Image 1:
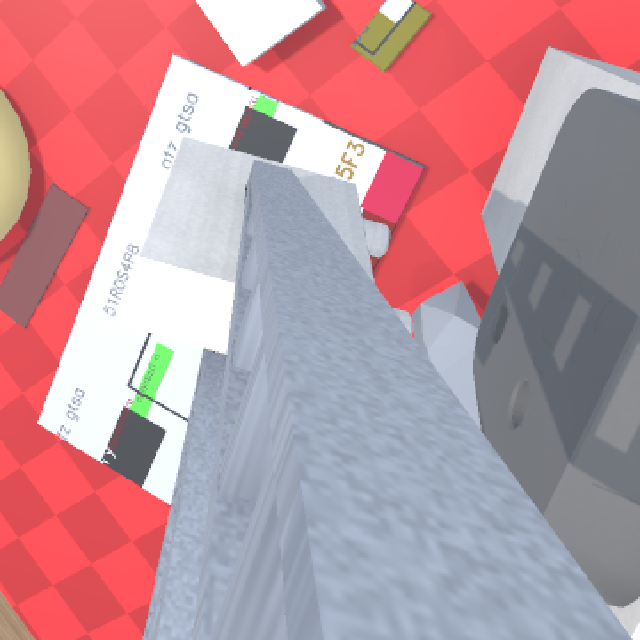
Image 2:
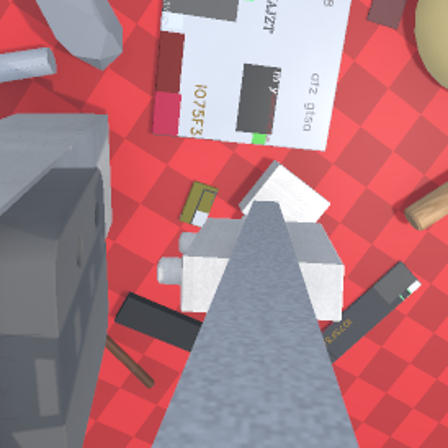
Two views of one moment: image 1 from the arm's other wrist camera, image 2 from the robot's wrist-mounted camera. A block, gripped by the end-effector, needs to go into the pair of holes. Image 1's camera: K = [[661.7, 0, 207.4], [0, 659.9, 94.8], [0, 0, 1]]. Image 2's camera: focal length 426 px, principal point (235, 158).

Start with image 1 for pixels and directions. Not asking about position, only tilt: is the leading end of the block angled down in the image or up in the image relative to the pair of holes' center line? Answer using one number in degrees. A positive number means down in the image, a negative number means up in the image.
-6
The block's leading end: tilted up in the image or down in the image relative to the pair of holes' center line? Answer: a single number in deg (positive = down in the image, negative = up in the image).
-6
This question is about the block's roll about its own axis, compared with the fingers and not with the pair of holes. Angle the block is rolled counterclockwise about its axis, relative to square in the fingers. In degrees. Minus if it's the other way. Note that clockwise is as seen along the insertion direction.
-9
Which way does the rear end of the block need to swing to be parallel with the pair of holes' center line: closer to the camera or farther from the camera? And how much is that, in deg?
farther, 12°
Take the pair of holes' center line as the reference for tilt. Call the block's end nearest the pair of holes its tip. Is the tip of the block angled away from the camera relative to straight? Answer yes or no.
yes
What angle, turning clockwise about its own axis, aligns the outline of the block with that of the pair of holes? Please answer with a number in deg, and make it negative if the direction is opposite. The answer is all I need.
-9
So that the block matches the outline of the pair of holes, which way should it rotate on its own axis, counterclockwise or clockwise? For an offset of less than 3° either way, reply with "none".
counterclockwise
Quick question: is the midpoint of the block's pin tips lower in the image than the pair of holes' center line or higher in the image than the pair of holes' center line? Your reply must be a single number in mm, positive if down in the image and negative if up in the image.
-5.2
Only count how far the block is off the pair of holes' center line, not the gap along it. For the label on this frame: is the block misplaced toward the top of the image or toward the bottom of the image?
Top
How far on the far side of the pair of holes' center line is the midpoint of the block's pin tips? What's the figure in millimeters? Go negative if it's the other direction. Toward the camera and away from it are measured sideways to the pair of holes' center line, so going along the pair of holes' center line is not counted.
-5.3
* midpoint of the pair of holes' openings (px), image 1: (507, 359)
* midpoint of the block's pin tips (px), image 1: (394, 283)
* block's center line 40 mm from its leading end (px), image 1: (178, 222)
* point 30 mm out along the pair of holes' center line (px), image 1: (342, 293)
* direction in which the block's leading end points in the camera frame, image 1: [0.96, 0.26, -0.02]
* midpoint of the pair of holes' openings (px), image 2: (89, 230)
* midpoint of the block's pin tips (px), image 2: (171, 254)
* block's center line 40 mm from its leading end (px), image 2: (313, 262)
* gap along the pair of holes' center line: 22.4 mm
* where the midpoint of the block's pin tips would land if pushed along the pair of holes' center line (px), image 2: (89, 258)
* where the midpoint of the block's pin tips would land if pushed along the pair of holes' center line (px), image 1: (524, 333)
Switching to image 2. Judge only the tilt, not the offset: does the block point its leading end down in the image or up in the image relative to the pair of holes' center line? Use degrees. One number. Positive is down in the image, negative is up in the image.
-5
